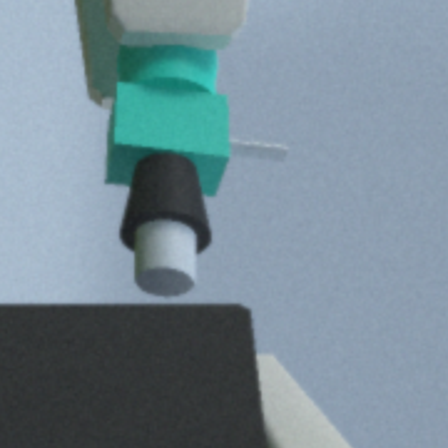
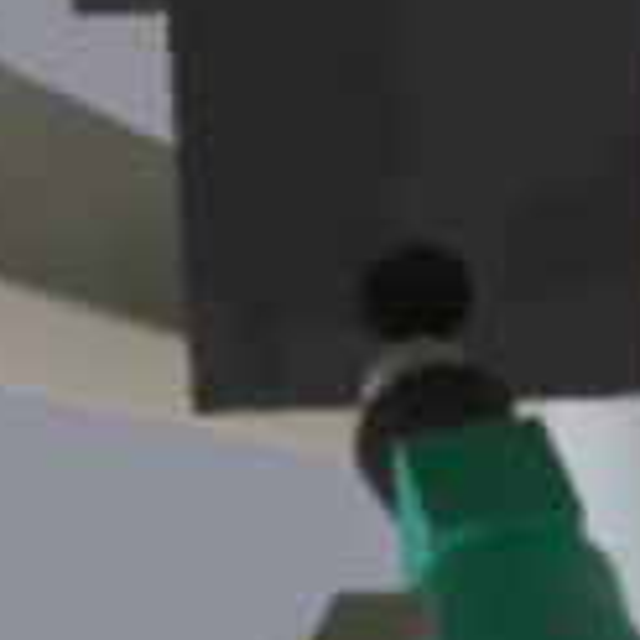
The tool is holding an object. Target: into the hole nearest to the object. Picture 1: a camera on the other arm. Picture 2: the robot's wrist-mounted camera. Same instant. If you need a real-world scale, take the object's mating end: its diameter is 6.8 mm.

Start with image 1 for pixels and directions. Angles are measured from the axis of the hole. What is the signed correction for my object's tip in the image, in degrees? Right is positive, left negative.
5°
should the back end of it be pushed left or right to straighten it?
left
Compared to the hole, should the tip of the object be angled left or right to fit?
Right.
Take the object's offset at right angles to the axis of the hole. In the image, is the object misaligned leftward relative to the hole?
No
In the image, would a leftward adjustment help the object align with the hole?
Yes
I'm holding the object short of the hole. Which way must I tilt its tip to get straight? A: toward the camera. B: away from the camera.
B
